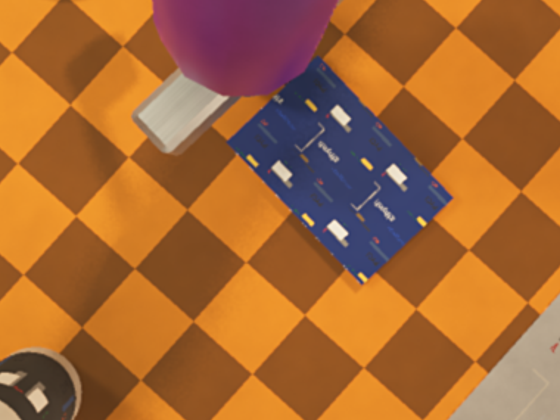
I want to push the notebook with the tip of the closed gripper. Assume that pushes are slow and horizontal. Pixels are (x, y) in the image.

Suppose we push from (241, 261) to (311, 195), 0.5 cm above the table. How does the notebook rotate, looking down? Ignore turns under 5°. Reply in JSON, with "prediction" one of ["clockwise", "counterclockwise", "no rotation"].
{"prediction": "no rotation"}
